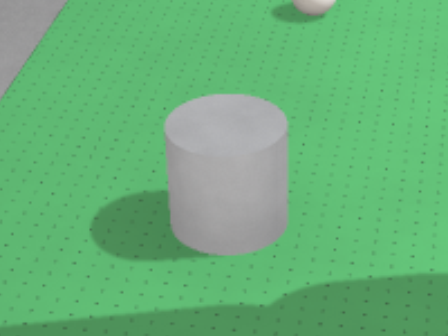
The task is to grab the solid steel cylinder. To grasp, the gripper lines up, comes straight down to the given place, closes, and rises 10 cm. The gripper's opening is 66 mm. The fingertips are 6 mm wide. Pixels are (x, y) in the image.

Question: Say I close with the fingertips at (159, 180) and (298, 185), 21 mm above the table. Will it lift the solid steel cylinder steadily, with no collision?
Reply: Yes
